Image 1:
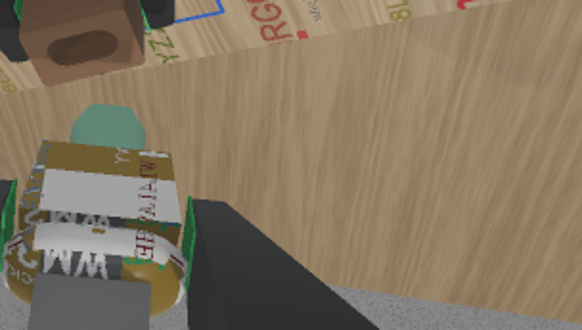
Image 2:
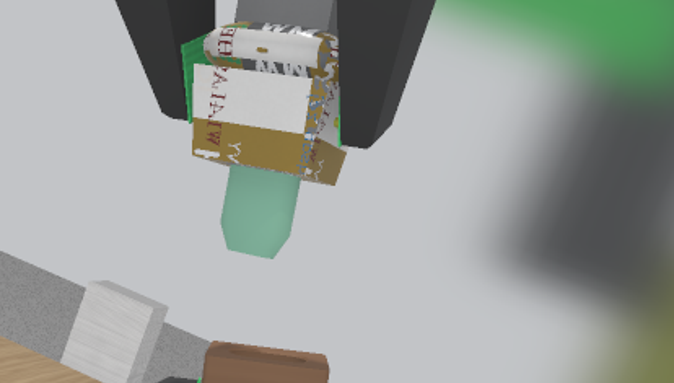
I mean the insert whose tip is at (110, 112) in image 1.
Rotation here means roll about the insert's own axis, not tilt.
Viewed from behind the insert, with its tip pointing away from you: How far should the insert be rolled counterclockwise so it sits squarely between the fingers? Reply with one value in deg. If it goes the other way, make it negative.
0.0
